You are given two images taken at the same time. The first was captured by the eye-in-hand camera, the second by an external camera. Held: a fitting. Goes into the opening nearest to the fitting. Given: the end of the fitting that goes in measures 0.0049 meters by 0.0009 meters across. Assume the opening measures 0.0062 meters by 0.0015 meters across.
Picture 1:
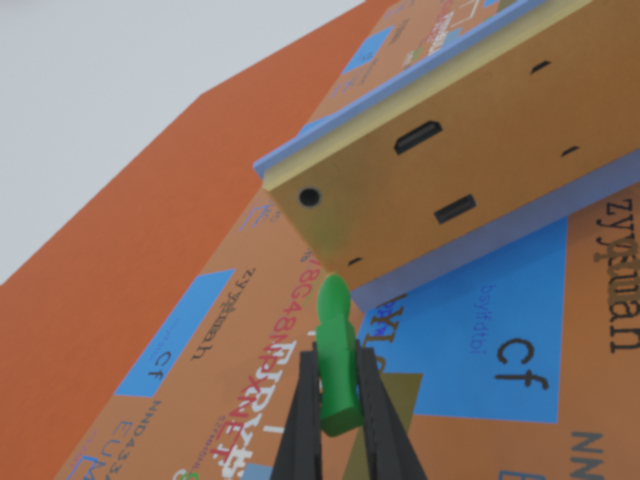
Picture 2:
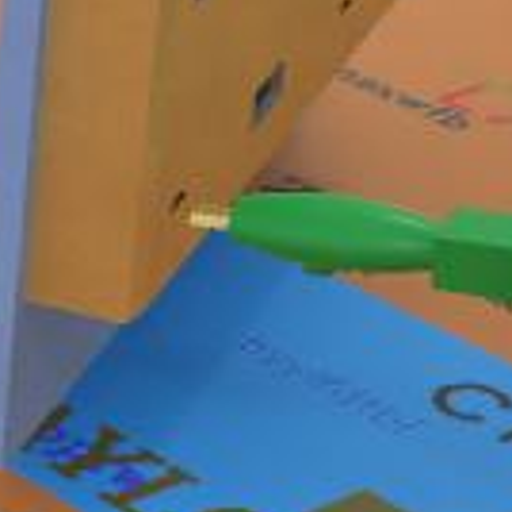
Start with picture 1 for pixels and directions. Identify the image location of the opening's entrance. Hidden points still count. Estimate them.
(354, 261)
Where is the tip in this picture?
(331, 273)
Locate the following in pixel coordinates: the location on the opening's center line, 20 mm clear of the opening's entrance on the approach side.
(360, 299)
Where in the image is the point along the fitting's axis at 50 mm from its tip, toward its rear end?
(339, 388)
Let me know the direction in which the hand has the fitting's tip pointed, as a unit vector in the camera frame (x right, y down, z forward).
[-0.01, -0.48, 0.88]
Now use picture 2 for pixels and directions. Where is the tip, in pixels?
(195, 211)
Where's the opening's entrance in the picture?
(177, 200)
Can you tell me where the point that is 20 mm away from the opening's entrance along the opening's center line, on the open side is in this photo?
(348, 238)
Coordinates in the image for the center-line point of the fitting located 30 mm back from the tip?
(463, 250)
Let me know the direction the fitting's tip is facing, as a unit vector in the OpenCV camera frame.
[-0.92, -0.15, 0.36]
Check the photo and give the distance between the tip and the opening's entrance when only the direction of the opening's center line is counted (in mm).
4 mm
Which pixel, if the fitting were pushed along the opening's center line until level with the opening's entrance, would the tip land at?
(159, 203)
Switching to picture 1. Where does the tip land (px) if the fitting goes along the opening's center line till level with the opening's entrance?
(330, 265)
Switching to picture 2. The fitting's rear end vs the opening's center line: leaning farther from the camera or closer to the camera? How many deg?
closer, 1°
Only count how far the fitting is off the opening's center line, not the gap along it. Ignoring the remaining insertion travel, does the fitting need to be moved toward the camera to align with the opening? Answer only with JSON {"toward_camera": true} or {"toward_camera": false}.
{"toward_camera": false}
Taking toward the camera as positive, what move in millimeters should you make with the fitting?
-8 mm
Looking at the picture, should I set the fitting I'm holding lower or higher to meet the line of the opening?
higher
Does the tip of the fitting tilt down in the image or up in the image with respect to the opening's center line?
down
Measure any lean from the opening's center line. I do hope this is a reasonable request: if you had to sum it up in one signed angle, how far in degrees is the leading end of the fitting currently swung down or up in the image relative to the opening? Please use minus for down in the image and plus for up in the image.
-4°
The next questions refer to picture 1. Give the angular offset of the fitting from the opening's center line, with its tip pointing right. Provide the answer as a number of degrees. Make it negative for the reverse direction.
1
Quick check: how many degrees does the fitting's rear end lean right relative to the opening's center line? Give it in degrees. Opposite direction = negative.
-1
